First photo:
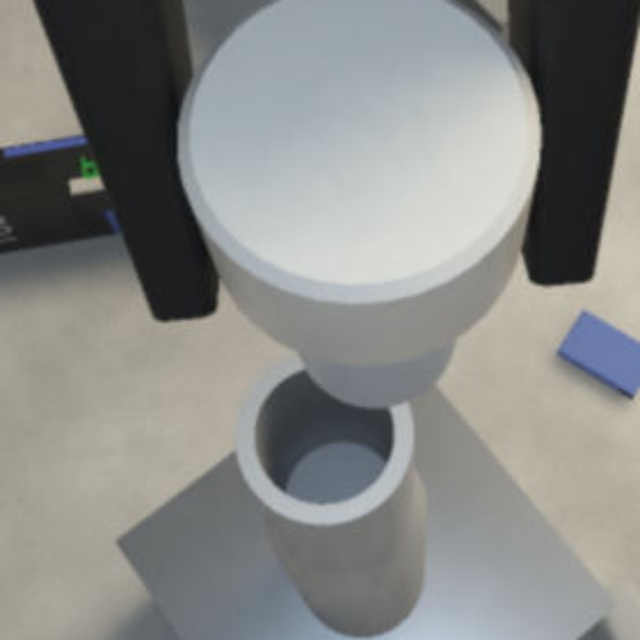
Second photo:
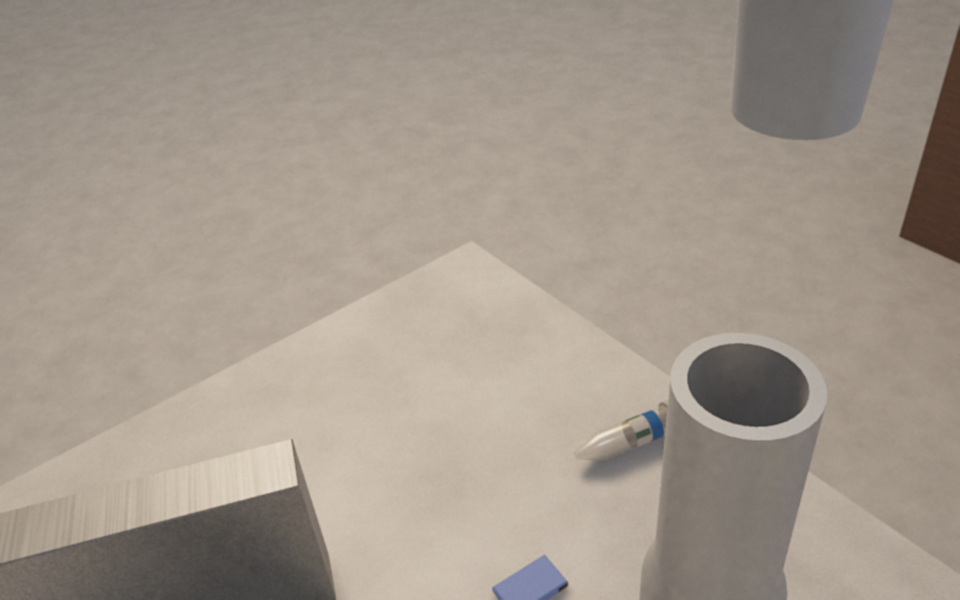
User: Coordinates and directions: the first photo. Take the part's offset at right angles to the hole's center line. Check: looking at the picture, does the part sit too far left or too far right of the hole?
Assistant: Too far right

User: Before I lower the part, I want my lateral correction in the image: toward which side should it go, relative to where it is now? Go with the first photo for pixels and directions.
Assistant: The left.

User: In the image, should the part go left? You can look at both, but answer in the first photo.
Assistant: Yes
